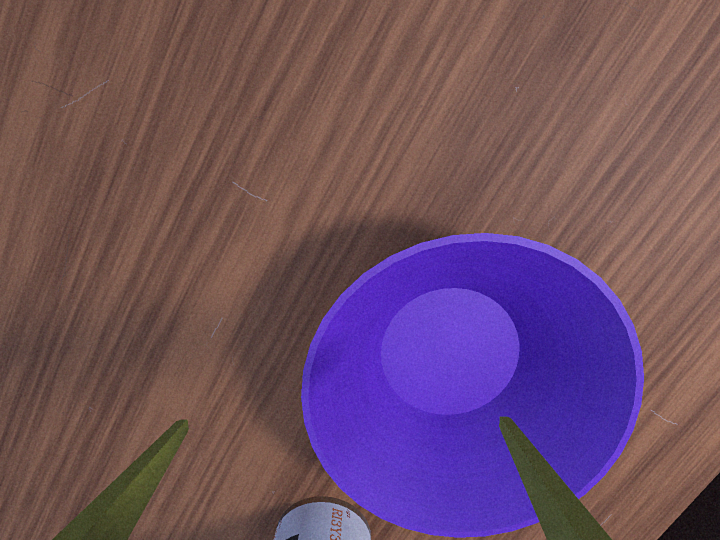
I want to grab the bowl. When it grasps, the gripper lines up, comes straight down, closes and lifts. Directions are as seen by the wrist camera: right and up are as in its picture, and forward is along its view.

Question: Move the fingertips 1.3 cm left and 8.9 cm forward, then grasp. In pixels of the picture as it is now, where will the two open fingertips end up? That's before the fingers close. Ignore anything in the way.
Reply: [230, 364] and [421, 362]

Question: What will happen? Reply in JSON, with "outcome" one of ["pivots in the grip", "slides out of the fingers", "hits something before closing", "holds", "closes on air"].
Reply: {"outcome": "pivots in the grip"}

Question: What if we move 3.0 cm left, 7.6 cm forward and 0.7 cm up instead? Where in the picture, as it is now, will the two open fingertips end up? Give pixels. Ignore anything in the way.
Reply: [191, 357] and [393, 354]

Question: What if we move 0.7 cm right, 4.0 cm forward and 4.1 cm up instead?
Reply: [241, 297] and [483, 293]

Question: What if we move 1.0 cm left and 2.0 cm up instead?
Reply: [160, 366] and [471, 362]

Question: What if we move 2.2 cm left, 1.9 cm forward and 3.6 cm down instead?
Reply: [151, 498] and [424, 496]
